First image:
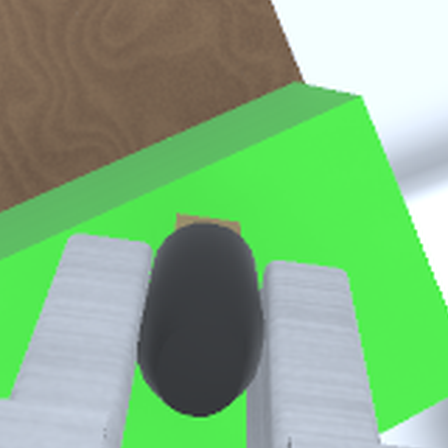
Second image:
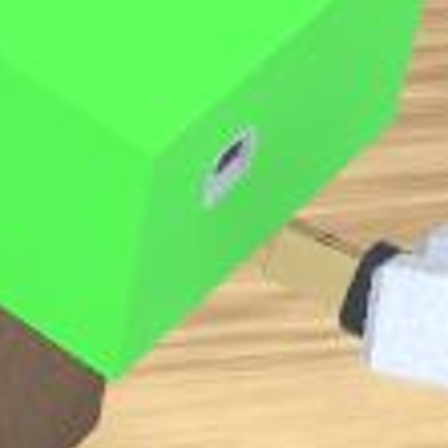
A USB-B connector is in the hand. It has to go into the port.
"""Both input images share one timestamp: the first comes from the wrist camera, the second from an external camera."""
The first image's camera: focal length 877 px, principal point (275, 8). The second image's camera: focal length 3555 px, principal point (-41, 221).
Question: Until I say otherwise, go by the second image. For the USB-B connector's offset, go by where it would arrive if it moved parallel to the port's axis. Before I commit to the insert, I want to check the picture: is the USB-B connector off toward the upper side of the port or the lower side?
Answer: It's off toward the lower side in the picture.
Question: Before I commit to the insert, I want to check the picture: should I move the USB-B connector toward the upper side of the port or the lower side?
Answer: Move it toward the upper side in the picture.
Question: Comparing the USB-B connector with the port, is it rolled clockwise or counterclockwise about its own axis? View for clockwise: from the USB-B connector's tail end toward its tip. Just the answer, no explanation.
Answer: Clockwise
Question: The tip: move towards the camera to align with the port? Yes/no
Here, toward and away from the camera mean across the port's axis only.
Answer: Yes
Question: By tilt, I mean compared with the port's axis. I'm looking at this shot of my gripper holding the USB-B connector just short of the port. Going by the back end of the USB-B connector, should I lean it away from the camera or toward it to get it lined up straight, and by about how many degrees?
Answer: Toward the camera, 5°
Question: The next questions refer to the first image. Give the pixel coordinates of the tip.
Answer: (204, 245)
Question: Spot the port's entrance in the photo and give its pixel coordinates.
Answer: (308, 335)
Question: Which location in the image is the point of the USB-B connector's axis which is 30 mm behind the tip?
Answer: (200, 346)
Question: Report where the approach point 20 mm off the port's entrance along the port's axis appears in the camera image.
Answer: (352, 394)
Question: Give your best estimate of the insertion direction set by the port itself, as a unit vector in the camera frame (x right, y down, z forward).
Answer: [-0.21, 0.03, 0.98]
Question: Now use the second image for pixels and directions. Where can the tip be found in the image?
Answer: (279, 245)
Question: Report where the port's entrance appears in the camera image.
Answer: (231, 164)
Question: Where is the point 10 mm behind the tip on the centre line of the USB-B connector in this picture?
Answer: (346, 277)
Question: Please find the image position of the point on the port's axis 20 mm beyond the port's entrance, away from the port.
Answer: (357, 245)
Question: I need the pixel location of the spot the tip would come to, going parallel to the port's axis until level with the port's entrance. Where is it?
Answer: (248, 226)
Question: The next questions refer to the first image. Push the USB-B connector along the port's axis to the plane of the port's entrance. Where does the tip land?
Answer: (199, 236)
